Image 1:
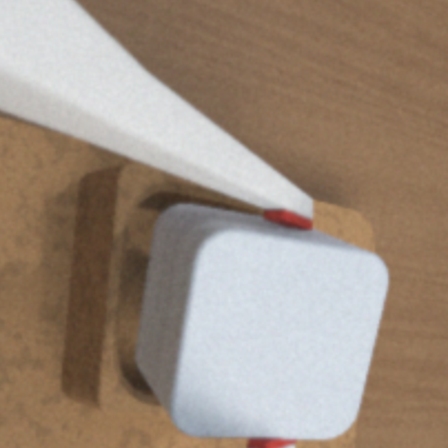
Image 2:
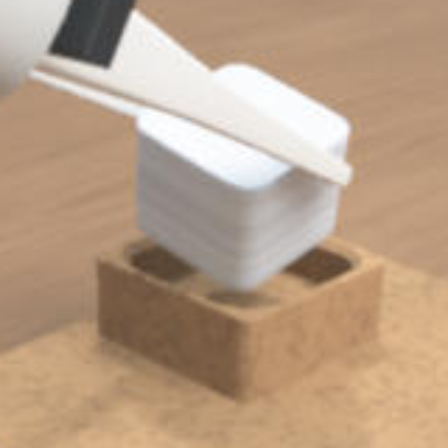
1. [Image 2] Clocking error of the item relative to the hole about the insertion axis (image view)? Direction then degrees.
CCW 2 deg

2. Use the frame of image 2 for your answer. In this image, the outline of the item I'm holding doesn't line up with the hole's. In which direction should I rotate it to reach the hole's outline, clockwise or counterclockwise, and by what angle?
Clockwise, 2°.

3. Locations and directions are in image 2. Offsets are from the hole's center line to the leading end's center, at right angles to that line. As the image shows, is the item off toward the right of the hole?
No

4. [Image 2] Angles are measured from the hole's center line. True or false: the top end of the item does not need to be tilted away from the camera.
False

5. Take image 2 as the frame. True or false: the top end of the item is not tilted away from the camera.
True

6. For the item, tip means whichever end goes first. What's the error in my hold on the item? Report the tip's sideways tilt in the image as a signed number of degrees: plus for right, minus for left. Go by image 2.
-3°

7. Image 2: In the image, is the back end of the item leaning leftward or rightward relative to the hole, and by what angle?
Rightward, 3°

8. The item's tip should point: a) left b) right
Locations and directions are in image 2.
b

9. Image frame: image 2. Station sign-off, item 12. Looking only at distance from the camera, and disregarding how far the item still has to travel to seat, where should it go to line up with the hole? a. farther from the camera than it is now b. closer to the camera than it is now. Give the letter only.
a
